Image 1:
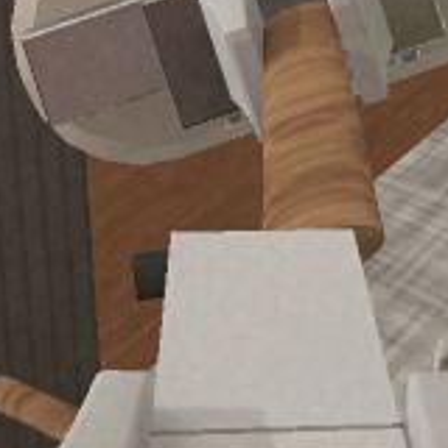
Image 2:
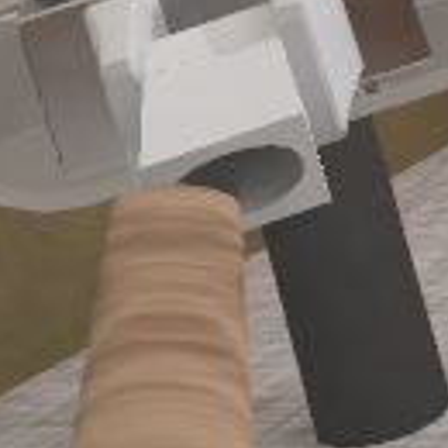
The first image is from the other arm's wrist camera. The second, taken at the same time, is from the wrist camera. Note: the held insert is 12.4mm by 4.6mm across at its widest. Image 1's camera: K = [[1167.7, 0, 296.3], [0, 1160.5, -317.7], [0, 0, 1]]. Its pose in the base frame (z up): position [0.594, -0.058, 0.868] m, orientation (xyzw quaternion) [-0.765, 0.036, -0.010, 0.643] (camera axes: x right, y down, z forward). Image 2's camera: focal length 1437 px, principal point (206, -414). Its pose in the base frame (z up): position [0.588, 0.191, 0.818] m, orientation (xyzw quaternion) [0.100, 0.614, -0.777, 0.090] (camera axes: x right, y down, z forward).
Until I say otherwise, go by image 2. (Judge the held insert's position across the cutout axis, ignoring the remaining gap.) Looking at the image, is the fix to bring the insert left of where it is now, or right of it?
The fix is to bring it right.
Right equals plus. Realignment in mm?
6 mm
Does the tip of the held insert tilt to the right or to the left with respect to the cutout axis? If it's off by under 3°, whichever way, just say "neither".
neither
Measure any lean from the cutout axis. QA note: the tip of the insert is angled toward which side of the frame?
Right
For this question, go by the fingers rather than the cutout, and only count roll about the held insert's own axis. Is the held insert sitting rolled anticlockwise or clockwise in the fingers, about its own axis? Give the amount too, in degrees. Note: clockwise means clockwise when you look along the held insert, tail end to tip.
0°
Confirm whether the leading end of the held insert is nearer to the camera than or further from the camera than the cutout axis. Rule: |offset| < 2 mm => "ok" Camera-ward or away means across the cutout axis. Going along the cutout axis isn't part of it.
ok
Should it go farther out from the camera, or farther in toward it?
Farther in toward the camera, 1 mm.
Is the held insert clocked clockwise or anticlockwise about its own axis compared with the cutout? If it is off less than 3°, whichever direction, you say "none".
Clockwise
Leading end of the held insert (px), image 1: (323, 255)
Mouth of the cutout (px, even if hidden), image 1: (262, 279)
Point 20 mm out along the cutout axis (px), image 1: (256, 191)
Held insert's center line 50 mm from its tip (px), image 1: (305, 83)
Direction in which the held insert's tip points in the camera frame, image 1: [0.03, -0.01, -1.00]
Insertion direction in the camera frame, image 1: [0.06, -0.02, -1.00]
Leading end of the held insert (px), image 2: (176, 208)
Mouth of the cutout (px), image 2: (236, 184)
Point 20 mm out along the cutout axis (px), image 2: (248, 273)
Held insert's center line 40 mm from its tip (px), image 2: (162, 437)
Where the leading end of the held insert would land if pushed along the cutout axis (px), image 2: (175, 197)
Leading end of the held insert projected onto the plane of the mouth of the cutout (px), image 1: (326, 270)
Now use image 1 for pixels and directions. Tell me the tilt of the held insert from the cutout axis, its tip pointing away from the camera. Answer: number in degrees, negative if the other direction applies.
0
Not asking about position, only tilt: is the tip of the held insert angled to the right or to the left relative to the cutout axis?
Left
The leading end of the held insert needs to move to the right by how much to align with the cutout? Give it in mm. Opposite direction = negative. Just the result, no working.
-6
